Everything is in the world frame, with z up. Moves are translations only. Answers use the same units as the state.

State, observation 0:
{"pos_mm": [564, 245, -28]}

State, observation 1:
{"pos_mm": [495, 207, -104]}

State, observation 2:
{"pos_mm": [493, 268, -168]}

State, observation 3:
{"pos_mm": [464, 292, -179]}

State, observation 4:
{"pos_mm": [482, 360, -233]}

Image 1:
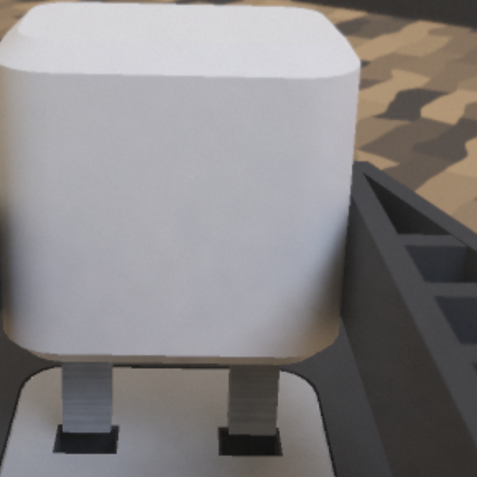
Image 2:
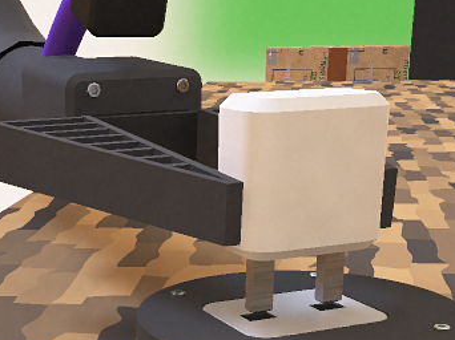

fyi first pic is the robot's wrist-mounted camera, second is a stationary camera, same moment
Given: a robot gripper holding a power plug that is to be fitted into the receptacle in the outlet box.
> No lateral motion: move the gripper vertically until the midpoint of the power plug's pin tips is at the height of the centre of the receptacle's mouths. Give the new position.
[482, 360, -235]
